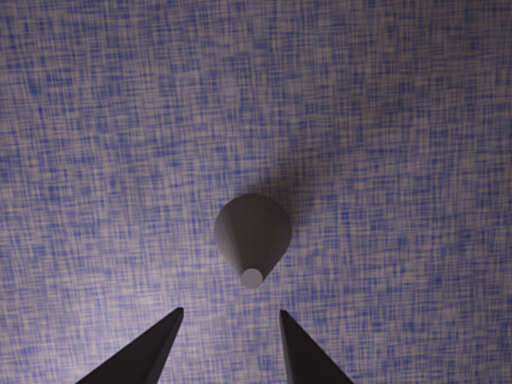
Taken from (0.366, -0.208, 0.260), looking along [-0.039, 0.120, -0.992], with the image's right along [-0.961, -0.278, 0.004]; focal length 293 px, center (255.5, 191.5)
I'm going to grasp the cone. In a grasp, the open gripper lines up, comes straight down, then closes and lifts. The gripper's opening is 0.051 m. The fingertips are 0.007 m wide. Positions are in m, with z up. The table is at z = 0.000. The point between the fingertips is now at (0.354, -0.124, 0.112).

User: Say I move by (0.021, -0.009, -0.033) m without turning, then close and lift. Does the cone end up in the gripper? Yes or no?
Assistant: No

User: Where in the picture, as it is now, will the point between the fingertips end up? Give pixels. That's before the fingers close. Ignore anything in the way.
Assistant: (207, 264)

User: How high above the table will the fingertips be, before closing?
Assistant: 0.079 m
